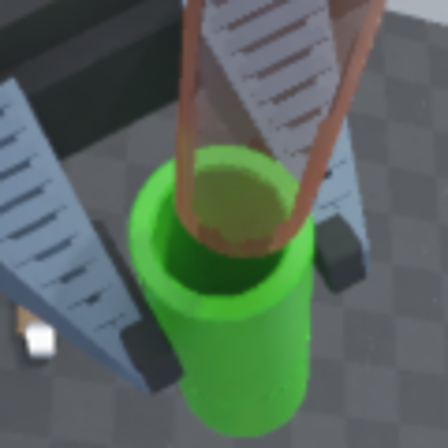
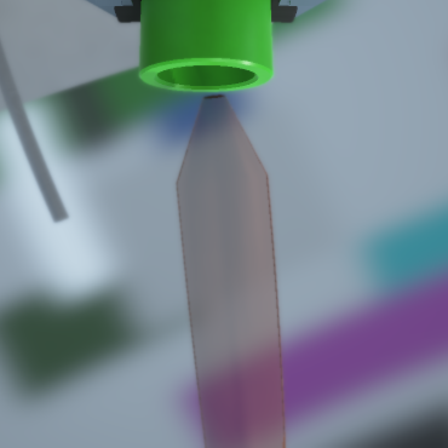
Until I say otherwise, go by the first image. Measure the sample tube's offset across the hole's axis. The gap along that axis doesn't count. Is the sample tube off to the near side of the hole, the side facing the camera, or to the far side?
near
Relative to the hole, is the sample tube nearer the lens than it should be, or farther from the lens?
Nearer
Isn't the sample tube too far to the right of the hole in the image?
Yes
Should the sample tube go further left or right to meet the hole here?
left
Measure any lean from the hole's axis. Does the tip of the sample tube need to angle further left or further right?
Further right
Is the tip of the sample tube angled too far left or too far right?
Too far left
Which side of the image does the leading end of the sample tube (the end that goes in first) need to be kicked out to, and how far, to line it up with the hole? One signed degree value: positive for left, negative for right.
-6°
